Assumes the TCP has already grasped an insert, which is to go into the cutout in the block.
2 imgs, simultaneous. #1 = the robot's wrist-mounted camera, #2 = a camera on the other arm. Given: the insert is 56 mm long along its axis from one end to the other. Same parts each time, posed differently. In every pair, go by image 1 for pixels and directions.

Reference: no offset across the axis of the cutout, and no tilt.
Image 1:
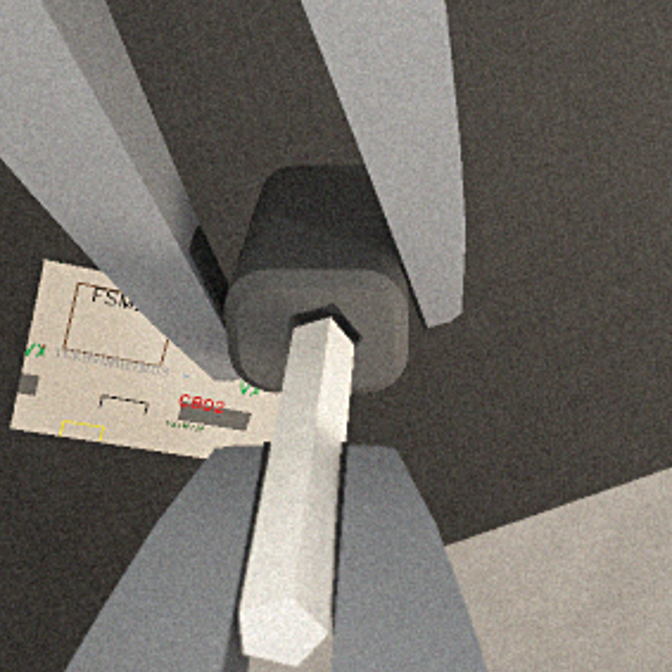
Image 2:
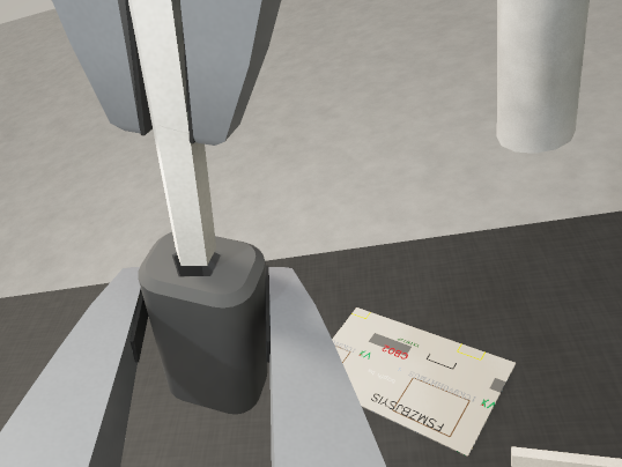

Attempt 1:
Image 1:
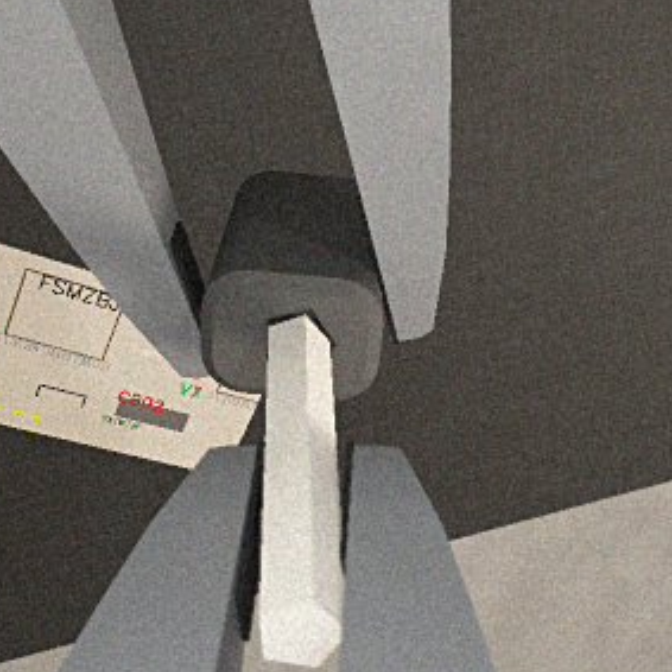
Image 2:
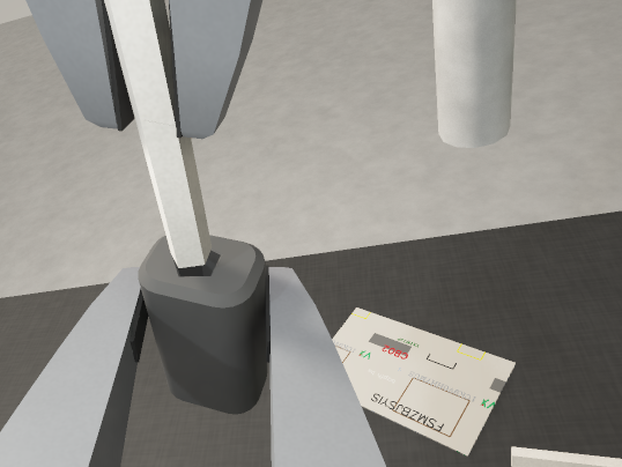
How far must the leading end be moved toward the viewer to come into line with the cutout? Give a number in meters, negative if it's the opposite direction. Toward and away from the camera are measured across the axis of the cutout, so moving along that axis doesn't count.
-0.0016

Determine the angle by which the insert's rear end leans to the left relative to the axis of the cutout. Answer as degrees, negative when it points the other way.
-4.0

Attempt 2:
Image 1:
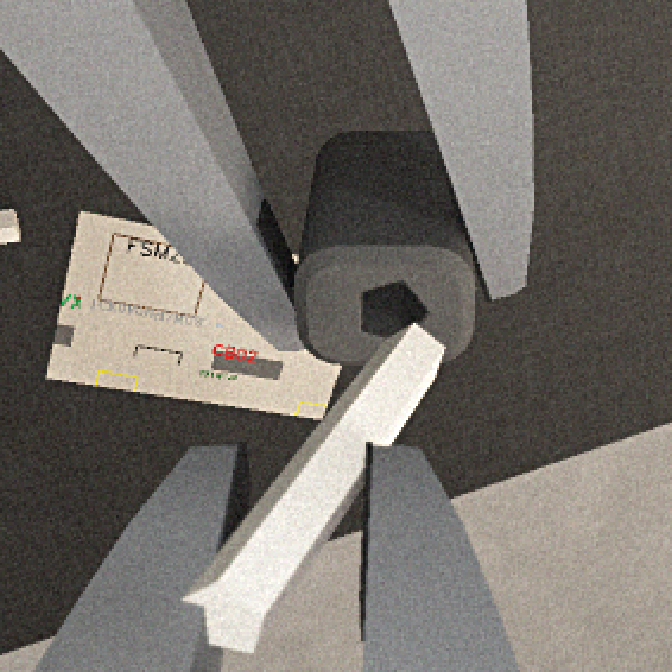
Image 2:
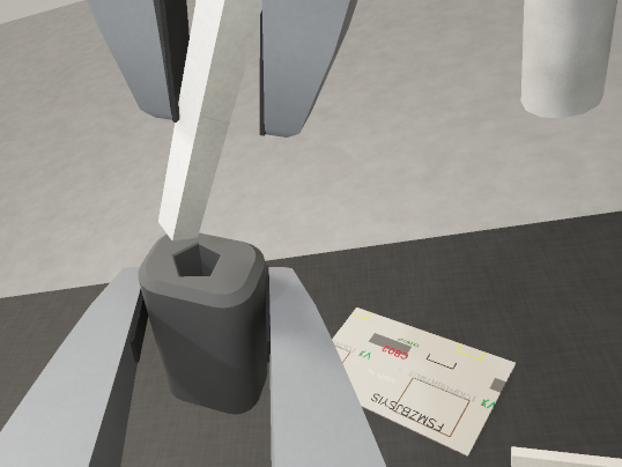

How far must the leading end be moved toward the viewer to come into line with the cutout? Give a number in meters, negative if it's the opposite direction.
0.0017

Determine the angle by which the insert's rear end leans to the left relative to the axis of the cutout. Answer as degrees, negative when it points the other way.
18.4
